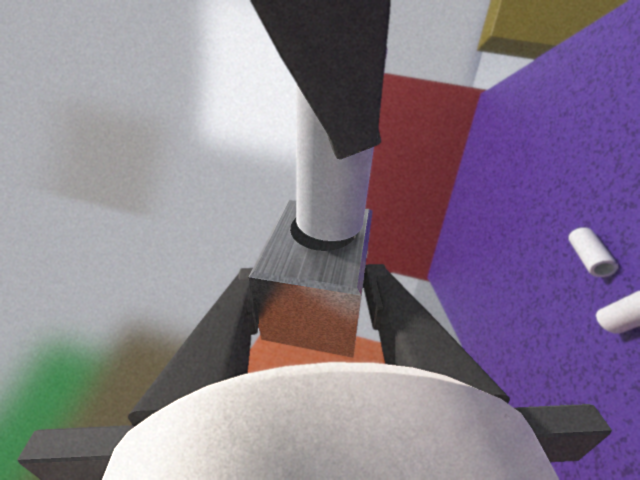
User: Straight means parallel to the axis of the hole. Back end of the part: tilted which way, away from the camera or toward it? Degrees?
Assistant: Away from the camera, 3°
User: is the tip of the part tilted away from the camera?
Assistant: no
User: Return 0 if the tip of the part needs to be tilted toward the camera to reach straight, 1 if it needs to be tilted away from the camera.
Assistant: 1
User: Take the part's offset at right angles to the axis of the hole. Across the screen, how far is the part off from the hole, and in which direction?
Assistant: 1.8 mm to the right
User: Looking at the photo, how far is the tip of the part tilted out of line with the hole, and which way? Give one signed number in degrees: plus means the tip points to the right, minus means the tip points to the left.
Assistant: -2°
